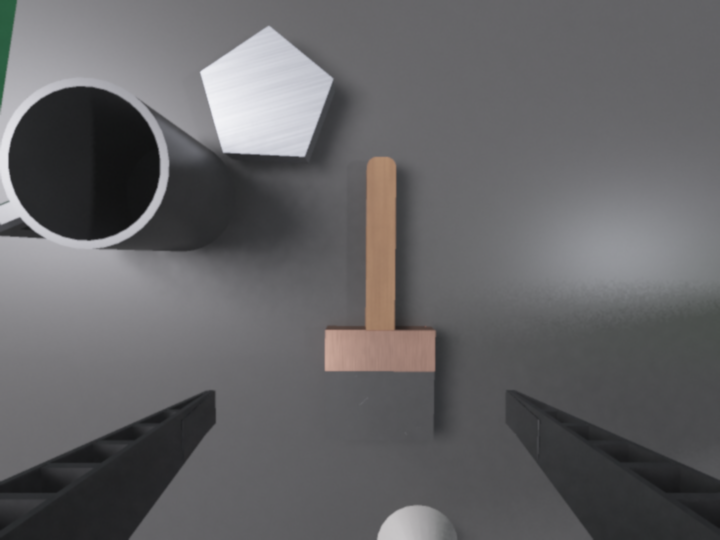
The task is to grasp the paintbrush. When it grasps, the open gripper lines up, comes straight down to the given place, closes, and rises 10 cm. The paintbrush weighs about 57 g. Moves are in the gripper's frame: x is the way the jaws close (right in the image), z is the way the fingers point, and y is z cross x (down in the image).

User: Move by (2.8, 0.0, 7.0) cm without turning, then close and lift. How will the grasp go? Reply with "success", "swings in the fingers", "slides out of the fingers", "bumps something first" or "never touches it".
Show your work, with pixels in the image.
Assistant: Open fingertips: (315, 352) and (500, 352)
Their height above the table: 2.7 cm
Way in: clear.
Between the pads: nothing. They close 1.4 cm short of it.
Answer: never touches it

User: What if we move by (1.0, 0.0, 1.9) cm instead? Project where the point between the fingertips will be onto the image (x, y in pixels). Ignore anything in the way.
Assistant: (383, 386)

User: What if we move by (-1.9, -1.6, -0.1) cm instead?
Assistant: (308, 365)

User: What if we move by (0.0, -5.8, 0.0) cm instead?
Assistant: (360, 252)

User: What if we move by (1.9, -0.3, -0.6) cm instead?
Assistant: (413, 406)

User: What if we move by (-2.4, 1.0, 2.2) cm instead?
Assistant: (307, 406)

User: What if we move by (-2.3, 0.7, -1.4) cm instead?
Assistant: (291, 447)

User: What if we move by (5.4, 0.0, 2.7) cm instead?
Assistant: (478, 379)

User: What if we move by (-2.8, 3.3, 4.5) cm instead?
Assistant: (306, 430)
